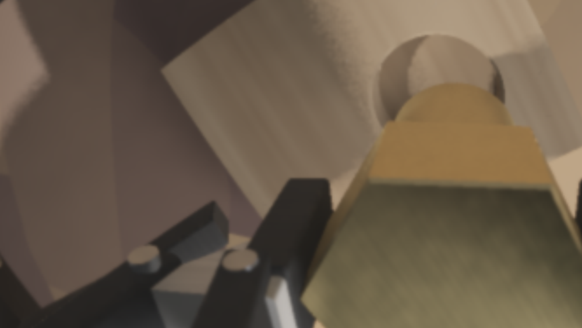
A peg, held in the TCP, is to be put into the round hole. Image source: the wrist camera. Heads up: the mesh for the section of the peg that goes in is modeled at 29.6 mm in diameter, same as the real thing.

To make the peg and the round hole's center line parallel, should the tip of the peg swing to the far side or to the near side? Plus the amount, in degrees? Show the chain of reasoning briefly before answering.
If it were straight, the peg would be seen about 22° from end-on
It's seen about 22° from end-on
Its back end leans 22 - 22 = 0°
So: 0 degrees

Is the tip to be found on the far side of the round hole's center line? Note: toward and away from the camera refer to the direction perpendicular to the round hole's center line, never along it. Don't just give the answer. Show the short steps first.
Tip at [454, 143], round hole at [436, 98]
Gap along the axis ≈ 19.6 mm
Pushed straight in, it lands at [454, 116]
Its miss has a component of 16.9 px to the far side
Scale that way ≈ 3.56 px/mm
Offset = 16.9 / 3.56 = 4.7 mm
So: yes

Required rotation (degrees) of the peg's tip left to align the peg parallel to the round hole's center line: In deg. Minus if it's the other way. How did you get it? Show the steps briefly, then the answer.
Tip at [454, 143]
50 mm back along its center line: [454, 270]
If it were straight, that would be at [454, 270]
The difference has a component of 0.0 px left
At about 6.8 px/mm, that's 0.0 / 6.8 = 0.0 mm
Its back end leans asin(0.0 / 50) = 0° that way
So: 0
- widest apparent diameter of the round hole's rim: 129 px
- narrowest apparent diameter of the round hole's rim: 122 px
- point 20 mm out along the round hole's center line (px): [433, 124]
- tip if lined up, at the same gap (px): [433, 123]
